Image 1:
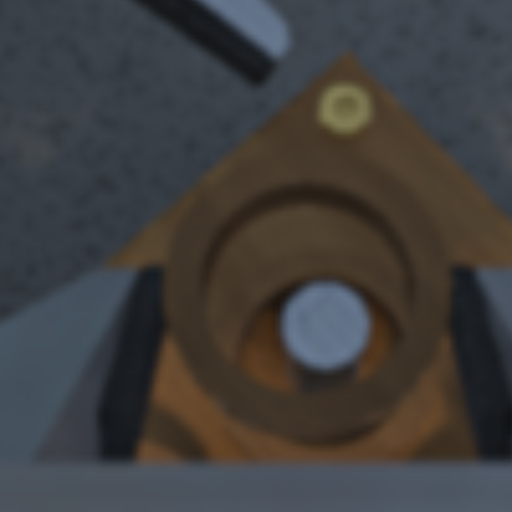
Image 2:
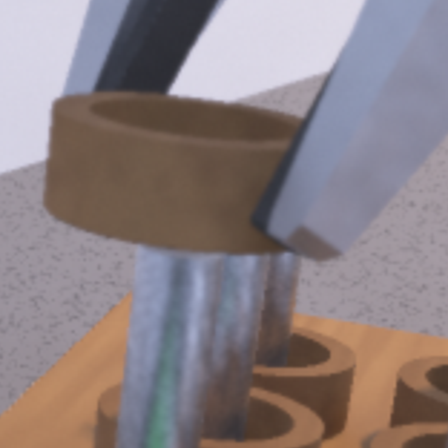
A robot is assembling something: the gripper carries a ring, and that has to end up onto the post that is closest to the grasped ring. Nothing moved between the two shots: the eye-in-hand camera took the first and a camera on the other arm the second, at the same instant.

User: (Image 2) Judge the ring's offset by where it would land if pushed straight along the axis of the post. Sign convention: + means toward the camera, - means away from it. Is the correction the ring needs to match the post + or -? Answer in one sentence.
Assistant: The correction is -.
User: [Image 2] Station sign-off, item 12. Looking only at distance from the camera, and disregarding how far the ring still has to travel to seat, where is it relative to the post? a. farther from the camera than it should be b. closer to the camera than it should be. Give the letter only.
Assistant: b
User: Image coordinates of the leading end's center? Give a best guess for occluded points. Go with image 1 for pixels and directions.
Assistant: [307, 304]
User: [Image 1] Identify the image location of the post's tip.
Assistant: [325, 325]
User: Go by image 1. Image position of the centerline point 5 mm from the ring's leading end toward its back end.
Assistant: [307, 294]
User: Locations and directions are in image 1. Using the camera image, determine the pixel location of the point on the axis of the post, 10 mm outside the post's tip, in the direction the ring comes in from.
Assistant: [326, 306]
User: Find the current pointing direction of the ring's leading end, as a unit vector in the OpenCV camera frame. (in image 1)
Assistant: [0.00, 0.18, 0.98]
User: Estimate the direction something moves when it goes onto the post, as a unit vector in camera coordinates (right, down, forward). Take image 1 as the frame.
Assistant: [0.00, 0.18, 0.98]
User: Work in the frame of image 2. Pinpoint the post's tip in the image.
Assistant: [181, 248]
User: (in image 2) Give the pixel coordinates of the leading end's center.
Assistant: [183, 219]
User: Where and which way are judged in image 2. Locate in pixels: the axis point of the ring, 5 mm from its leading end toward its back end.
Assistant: [190, 162]
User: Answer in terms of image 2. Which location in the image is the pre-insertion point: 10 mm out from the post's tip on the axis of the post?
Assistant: [195, 134]
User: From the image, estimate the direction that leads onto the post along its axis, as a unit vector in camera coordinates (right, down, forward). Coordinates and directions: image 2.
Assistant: [-0.11, 0.91, 0.41]
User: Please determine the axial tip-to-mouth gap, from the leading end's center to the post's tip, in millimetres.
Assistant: 3.0 mm
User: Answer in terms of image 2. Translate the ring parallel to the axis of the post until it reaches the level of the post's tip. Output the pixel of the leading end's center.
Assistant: [179, 253]
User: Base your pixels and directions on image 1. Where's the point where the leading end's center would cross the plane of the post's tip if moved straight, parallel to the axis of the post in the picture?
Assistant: [307, 309]
